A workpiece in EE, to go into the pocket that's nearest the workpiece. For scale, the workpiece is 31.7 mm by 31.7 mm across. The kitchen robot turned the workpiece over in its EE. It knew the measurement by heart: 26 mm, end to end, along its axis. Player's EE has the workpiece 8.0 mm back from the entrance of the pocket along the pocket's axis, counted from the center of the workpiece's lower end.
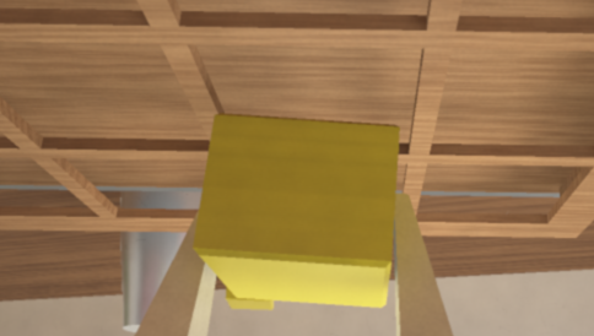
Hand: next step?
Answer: Tilt the workpiece's tail end 3 degrees right, pivoting on its leading end. Move the workpiece 4.9 mm towards the camera. Then slide it straight in.
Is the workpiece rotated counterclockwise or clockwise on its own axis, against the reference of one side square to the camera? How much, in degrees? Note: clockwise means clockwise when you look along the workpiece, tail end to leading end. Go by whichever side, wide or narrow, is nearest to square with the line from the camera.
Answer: Counterclockwise, 7 degrees
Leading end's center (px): [315, 157]
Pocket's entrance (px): [315, 108]
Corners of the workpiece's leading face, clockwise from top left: [221, 113], [394, 124], [388, 192], [252, 182]
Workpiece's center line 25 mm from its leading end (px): [301, 280]
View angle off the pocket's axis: 60 degrees
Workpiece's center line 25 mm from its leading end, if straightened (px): [309, 281]
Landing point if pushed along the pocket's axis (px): [316, 120]
